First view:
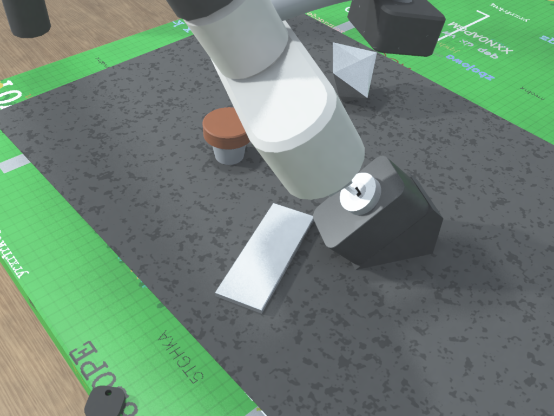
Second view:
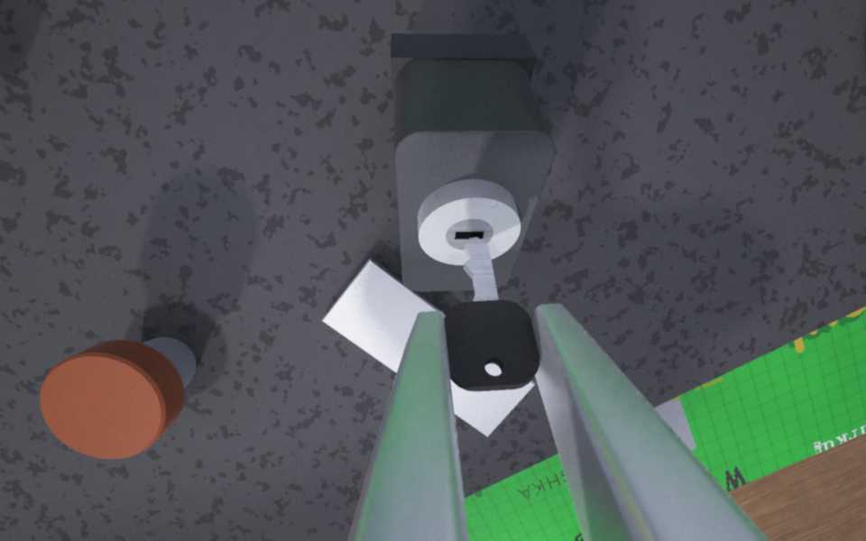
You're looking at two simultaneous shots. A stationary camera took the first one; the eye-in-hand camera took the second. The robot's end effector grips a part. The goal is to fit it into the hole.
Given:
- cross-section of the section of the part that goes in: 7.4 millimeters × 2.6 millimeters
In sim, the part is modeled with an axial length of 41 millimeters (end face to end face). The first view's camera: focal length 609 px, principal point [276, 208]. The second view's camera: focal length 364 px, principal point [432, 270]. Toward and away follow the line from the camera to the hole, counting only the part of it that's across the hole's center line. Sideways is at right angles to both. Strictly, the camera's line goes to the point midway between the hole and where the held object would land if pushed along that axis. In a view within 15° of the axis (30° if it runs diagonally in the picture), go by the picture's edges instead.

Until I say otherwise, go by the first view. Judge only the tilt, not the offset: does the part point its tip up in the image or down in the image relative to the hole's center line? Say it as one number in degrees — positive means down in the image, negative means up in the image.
0
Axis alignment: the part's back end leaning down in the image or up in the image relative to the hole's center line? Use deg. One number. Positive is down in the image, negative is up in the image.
0
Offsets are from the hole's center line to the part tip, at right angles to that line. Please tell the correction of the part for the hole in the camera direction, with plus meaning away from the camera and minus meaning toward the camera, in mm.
+0.8 mm
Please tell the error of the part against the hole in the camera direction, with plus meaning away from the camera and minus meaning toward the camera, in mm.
-0.8 mm
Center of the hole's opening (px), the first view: [357, 191]
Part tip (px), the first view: [356, 192]
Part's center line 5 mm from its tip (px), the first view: [351, 189]
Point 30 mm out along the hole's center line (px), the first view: [331, 171]
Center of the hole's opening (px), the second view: [469, 235]
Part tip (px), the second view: [473, 240]
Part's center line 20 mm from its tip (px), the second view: [483, 303]
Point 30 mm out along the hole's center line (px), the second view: [483, 334]
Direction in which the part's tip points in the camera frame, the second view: [-0.05, -0.82, 0.57]
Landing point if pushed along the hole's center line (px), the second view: [472, 237]
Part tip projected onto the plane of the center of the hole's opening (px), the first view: [357, 193]
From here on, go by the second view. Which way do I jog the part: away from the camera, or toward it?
toward
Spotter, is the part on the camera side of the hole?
No
